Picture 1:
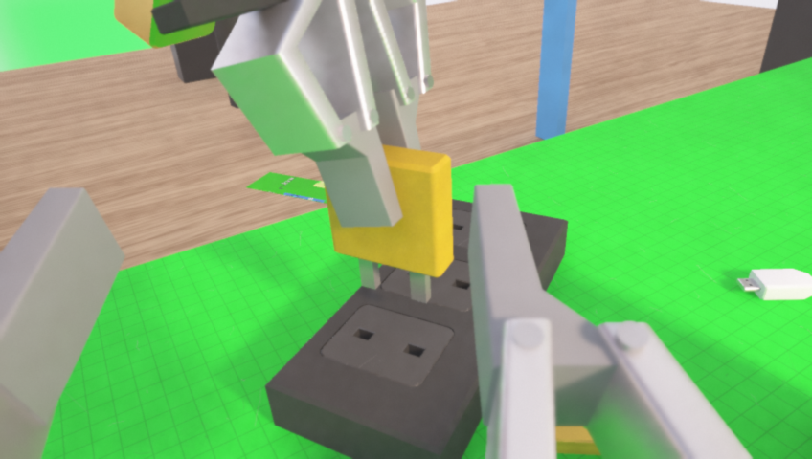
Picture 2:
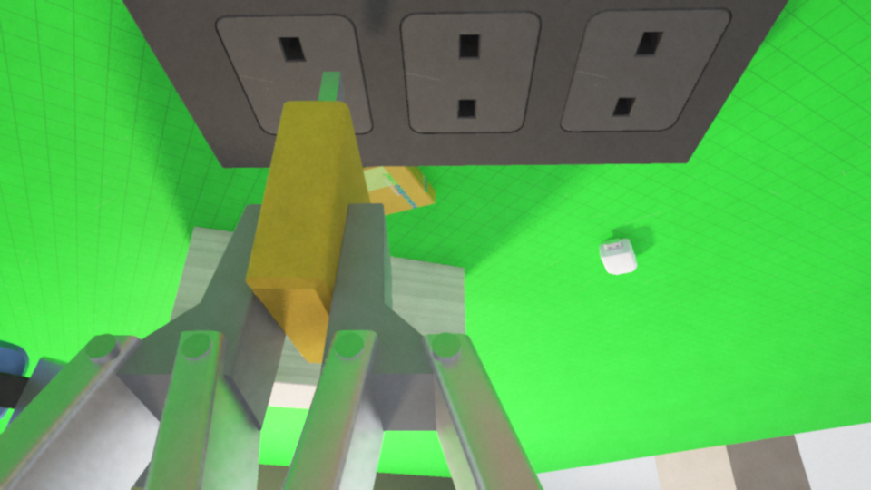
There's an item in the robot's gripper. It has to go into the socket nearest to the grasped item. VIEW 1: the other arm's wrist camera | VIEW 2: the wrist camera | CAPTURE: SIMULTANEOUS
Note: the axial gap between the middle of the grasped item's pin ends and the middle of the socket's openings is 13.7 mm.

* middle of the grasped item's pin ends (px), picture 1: [395, 292]
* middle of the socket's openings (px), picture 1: [388, 341]
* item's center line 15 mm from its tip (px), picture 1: [392, 260]
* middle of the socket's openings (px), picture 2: [302, 82]
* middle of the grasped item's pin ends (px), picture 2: [342, 113]
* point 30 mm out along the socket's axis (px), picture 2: [286, 171]
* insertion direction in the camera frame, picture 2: [0.01, -0.87, 0.49]
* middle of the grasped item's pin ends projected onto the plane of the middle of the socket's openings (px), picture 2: [347, 74]
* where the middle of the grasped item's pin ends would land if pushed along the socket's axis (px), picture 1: [397, 320]
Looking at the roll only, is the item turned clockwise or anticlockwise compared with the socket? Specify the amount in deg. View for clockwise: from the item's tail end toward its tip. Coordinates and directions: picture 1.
0°
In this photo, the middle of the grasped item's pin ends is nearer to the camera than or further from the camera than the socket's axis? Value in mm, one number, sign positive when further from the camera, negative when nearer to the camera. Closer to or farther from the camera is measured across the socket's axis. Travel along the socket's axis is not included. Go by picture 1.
12.1
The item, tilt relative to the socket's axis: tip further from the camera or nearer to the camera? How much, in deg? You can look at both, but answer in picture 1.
1° further
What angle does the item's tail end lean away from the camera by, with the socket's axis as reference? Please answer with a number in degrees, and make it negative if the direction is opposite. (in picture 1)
-1
